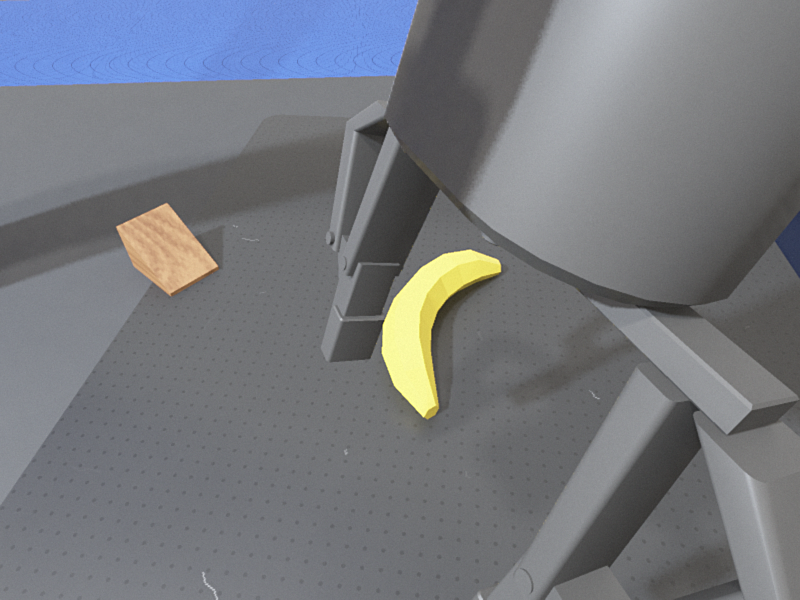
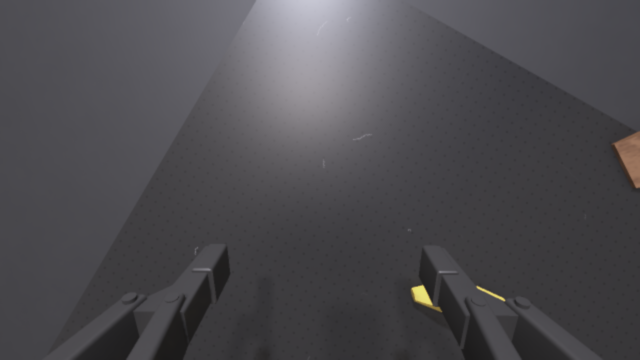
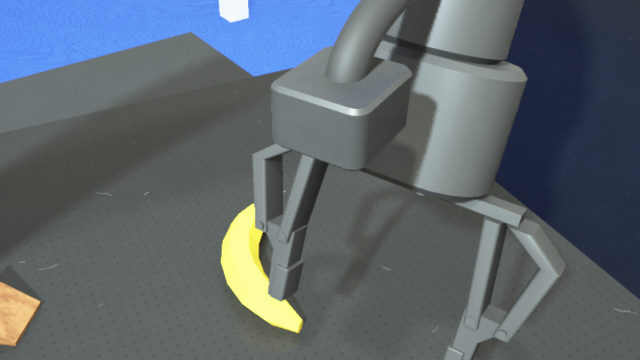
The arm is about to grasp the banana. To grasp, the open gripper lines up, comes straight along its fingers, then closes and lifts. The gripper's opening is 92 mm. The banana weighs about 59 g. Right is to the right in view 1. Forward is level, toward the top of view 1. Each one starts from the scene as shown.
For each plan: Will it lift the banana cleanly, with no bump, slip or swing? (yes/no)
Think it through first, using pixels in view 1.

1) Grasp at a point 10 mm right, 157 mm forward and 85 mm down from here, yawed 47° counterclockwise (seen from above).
Open fingertips: (349, 294) and (488, 326)
Their height above the table: 10 mm
Way in: clear.
The fingers overlap it by 19 mm from their tips.
Width at the pads: 30 mm
Once gripped, the pads press on it about 5° from head-on.
Weight: about 59 g
Center of mass: (428, 309)
The pads can hold that.
Answer: yes

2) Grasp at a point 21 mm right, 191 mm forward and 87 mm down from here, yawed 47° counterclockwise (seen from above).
Open fingertips: (369, 263) and (499, 291)
Their height above the table: 8 mm
Way in: clear.
The fingers overlap it by 18 mm from their tips.
Width at the pads: 35 mm
Once gripped, the pads press on it about 5° from head-on.
Weight: about 59 g
Center of mass: (428, 309)
The pads can hold that.
Answer: yes
